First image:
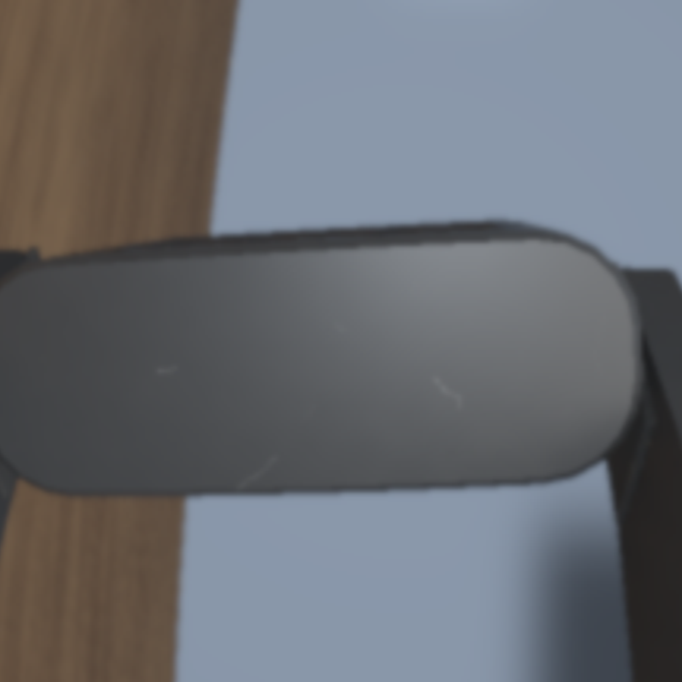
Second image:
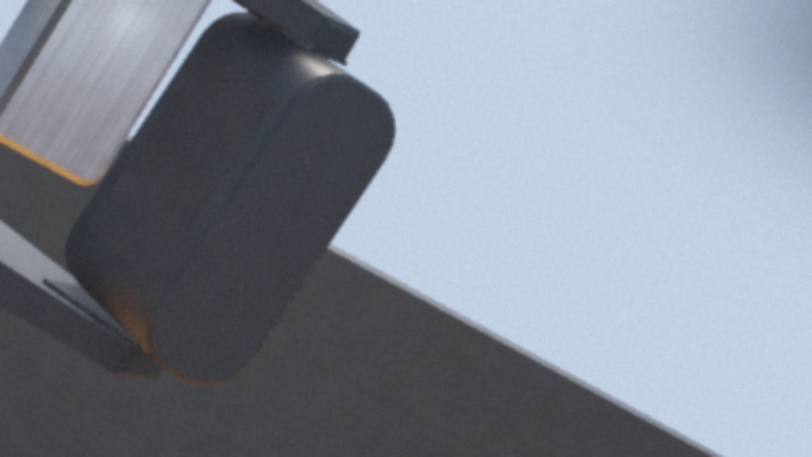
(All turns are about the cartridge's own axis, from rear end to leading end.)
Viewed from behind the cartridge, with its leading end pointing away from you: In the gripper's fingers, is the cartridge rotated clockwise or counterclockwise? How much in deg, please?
Counterclockwise, 5°
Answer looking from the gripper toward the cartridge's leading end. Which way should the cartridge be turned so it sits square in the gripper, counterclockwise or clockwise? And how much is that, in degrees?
Clockwise, 5°
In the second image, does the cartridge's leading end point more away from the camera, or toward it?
Toward
